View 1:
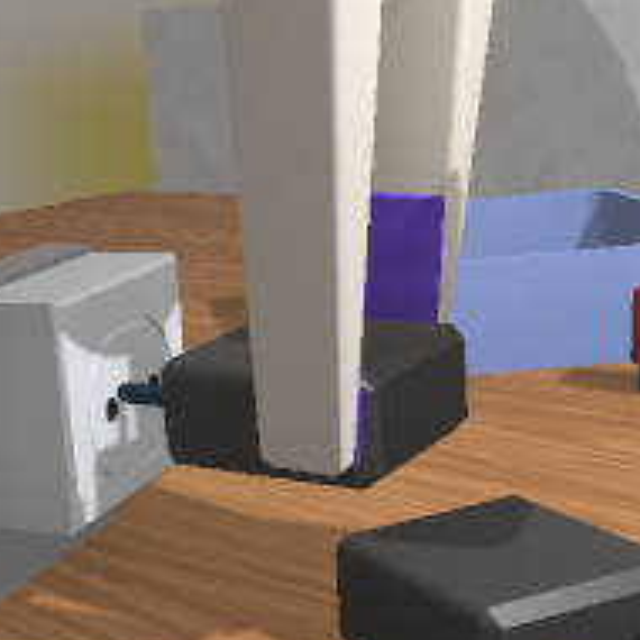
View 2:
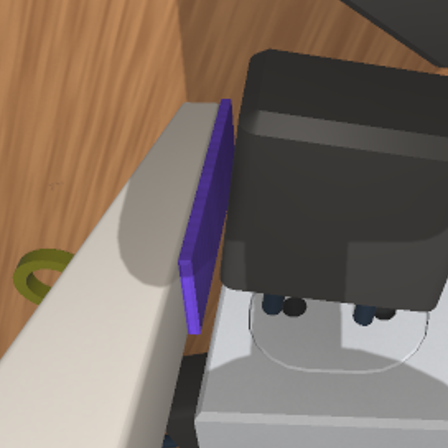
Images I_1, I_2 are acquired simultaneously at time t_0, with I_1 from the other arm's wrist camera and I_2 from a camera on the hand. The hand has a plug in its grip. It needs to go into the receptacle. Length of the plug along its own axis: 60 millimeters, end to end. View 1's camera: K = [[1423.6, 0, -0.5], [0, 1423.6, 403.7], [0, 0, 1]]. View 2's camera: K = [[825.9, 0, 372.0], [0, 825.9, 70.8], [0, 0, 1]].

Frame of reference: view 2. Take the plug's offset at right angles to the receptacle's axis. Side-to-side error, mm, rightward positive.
-4.5 mm
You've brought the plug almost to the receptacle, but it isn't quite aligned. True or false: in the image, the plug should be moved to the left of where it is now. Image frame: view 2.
False
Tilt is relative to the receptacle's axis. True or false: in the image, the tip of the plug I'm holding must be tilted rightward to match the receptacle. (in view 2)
True
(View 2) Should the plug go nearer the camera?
No
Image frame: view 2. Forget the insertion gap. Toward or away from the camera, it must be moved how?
Away from the camera
